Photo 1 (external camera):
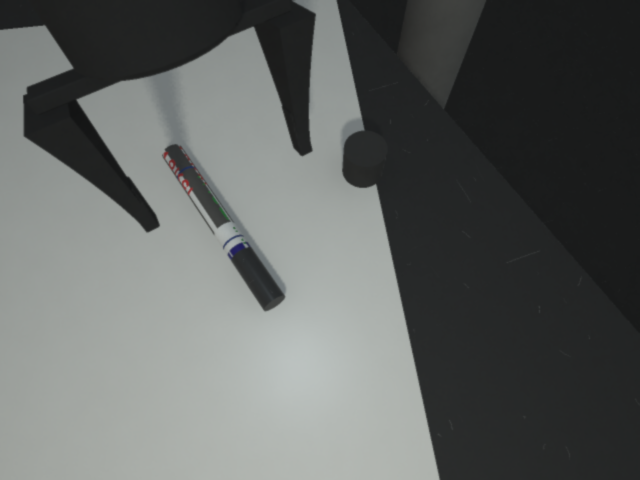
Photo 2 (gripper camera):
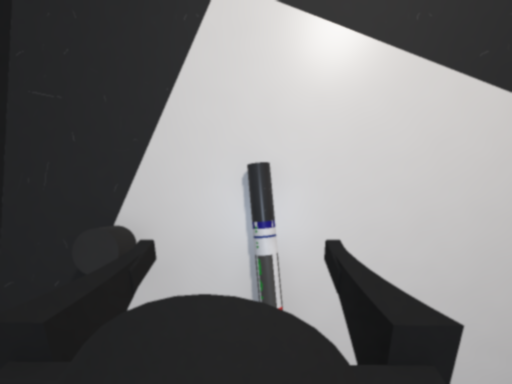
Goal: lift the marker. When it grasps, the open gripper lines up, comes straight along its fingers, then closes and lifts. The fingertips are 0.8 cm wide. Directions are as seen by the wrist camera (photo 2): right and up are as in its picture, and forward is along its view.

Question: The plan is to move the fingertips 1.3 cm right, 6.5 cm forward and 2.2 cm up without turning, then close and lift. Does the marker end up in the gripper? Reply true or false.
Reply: true

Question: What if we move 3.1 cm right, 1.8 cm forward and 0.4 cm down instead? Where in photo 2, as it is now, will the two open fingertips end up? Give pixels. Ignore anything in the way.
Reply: [223, 250] and [374, 250]

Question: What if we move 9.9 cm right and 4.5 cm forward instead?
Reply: [335, 235] and [465, 235]

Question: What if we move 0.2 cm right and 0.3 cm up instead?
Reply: [160, 243] and [329, 243]

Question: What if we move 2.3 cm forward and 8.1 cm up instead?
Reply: [169, 96] and [314, 95]

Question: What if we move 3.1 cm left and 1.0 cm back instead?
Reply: [79, 254] and [259, 254]

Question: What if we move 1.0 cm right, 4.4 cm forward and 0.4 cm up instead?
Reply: [194, 229] and [323, 229]
